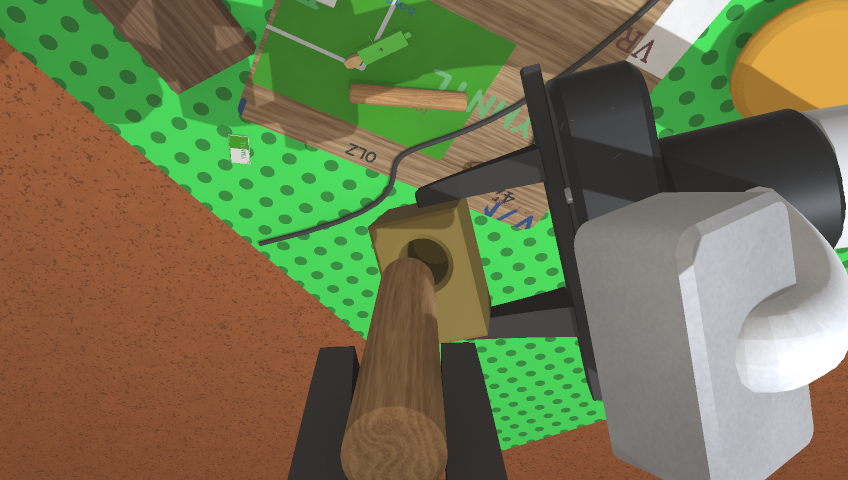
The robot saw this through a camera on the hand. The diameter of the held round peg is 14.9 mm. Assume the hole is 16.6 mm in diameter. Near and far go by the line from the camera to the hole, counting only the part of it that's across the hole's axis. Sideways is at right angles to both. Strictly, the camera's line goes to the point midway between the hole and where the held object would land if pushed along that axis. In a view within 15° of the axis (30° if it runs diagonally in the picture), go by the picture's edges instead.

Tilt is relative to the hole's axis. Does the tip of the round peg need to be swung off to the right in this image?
Yes.

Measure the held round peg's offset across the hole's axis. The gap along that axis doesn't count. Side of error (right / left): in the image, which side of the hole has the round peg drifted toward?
Left

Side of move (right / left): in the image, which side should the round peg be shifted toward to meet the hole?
Right

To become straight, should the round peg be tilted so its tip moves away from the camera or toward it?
It should be tilted so its tip moves toward the camera.

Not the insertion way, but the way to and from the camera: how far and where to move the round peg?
2.0 mm farther from the camera

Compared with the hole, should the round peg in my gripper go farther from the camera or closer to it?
It should go farther from the camera.

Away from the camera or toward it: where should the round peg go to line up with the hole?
Away from it
